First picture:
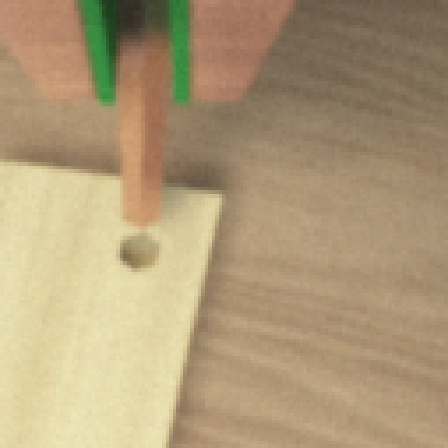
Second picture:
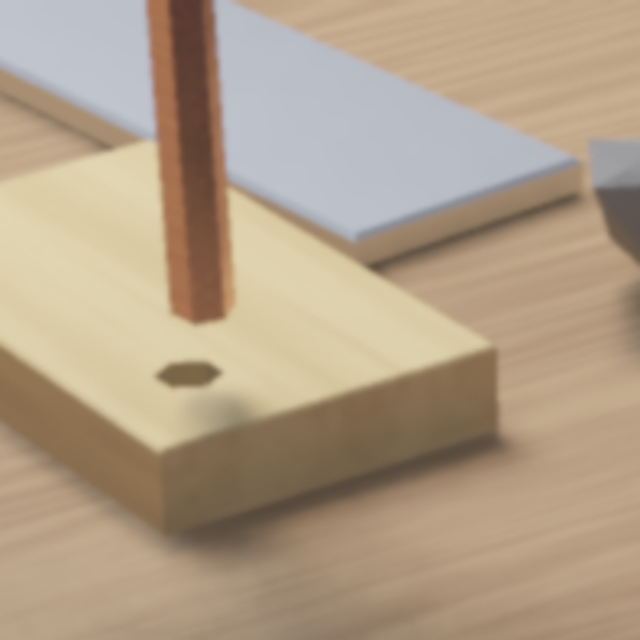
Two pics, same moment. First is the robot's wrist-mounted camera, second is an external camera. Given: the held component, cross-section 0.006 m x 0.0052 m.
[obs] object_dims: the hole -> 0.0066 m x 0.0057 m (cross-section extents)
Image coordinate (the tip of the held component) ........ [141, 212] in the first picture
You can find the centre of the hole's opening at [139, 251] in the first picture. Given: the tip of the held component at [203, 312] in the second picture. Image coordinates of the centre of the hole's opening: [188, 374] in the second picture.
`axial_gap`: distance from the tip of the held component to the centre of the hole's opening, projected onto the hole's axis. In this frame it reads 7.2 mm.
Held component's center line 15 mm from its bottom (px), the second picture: [191, 159]
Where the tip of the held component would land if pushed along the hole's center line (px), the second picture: [207, 386]
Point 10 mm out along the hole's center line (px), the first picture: [136, 225]
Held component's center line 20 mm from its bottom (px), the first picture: [142, 143]
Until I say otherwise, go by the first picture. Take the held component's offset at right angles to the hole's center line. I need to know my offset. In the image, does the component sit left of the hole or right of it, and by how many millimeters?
Right of it, 1 mm
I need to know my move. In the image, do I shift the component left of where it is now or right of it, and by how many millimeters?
Left of it, 1 mm
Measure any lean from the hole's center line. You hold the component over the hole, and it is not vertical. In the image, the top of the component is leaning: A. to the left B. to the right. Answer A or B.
B
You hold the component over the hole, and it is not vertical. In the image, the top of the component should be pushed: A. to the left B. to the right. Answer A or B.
A
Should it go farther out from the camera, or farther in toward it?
Farther in toward the camera, 3 mm.
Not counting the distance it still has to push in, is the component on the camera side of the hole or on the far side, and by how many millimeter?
On the far side, 3 mm.
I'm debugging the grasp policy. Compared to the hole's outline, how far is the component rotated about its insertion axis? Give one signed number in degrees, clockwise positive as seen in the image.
-11°
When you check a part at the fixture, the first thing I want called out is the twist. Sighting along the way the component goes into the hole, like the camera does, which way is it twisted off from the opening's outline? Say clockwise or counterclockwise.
counterclockwise
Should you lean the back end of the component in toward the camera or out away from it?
toward
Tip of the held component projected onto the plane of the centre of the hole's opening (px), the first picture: [143, 232]
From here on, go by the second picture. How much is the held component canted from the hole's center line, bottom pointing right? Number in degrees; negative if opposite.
1
